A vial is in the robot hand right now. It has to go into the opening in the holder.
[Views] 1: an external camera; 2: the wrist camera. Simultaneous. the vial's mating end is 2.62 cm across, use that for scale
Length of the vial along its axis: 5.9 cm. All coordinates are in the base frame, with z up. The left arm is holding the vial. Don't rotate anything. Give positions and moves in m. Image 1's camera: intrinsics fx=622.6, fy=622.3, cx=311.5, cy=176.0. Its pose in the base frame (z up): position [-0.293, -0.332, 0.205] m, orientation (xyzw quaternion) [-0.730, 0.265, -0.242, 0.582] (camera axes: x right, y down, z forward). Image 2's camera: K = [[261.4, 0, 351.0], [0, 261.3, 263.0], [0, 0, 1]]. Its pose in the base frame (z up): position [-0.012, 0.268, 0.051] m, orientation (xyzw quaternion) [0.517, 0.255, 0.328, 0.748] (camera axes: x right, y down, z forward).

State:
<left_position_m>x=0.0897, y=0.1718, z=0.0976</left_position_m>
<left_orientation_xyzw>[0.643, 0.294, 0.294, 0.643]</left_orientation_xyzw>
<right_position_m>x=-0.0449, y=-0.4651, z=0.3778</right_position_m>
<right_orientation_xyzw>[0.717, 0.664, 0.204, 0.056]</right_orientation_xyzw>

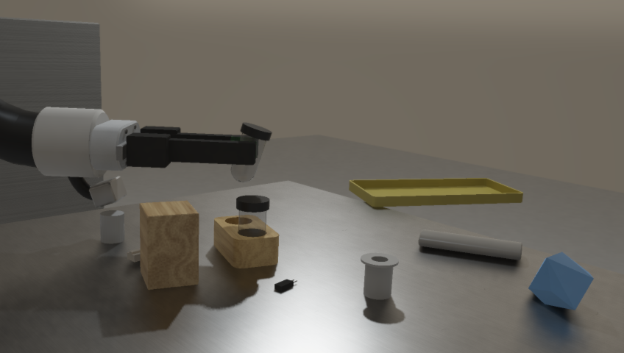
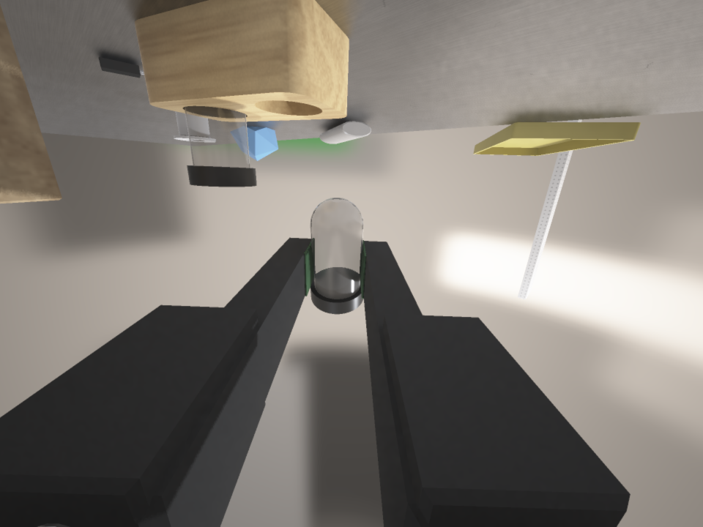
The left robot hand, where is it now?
x=0.0897, y=0.1718, z=0.0976

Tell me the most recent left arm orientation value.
[0.643, 0.294, 0.294, 0.643]

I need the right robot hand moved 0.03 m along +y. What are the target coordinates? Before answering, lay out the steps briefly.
Now at x=-0.0449, y=-0.4651, z=0.3778
Move by x=0.0000, y=0.0300, z=0.0000
x: -0.0449 + 0.0000 = -0.0449
y: -0.4651 + 0.0300 = -0.4351
z: 0.3778 + 0.0000 = 0.3778
So: x=-0.0449, y=-0.4351, z=0.3778
